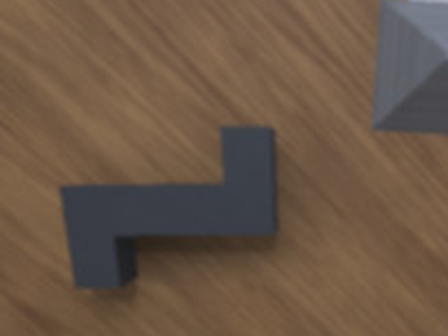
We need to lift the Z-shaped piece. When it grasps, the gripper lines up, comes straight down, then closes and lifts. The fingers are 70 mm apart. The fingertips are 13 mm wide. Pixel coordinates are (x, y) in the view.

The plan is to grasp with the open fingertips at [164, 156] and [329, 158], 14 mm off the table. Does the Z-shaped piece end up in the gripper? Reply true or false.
true
